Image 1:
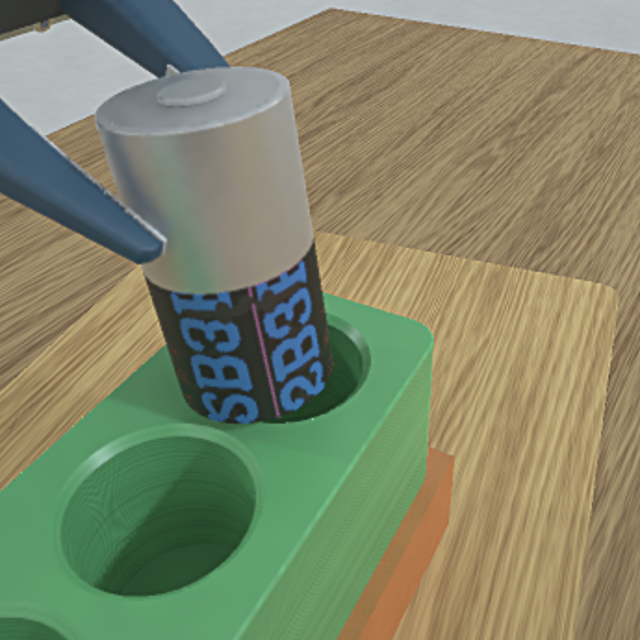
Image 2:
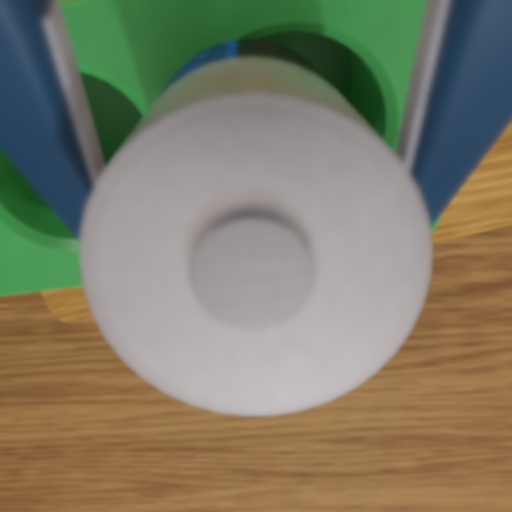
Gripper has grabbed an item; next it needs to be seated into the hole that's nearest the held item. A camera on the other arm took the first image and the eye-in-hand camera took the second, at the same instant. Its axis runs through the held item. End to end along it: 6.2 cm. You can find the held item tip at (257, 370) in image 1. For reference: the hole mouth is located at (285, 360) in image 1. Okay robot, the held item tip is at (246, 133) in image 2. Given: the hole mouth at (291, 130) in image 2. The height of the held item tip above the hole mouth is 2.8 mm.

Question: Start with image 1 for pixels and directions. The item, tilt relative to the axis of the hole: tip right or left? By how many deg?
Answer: 4 degrees right

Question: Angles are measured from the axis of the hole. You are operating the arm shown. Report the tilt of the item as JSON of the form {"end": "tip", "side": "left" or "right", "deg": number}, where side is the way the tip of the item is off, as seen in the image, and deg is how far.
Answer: {"end": "tip", "side": "right", "deg": 4}
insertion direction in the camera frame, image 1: [0.02, 0.81, 0.59]
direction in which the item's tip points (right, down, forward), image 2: [0.08, -0.33, 0.94]

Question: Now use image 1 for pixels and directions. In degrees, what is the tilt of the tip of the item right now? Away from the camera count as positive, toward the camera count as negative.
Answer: -4°

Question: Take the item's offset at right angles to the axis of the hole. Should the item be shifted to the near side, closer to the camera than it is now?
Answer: No
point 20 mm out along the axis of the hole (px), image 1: (278, 289)
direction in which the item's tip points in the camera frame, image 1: [0.10, 0.83, 0.55]
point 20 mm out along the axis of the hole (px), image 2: (301, 168)
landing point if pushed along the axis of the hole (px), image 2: (245, 128)
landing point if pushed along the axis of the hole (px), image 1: (259, 380)
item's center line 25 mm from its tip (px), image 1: (235, 274)

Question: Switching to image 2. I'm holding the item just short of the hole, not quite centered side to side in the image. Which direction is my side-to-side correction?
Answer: Rightward.

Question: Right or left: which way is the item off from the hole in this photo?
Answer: It's off to the left.
